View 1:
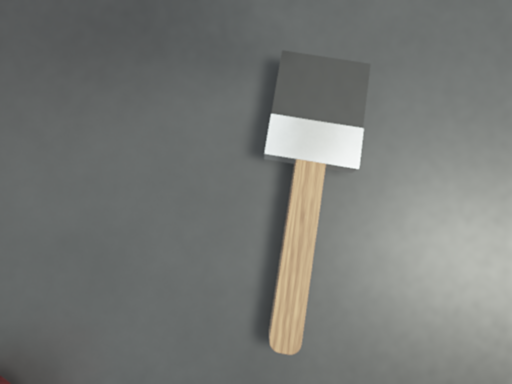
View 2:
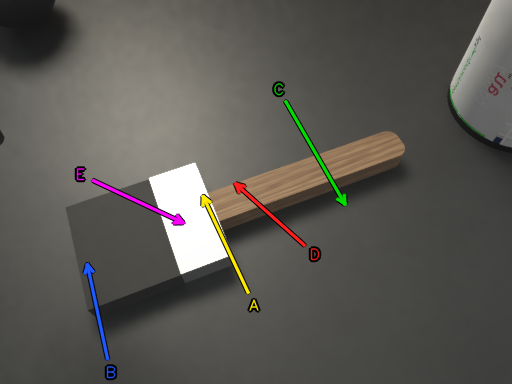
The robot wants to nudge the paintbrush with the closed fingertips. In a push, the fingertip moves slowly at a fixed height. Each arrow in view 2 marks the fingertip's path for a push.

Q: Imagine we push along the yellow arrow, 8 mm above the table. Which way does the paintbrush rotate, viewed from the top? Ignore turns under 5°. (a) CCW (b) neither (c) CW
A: b

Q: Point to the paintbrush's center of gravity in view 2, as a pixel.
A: (209, 213)
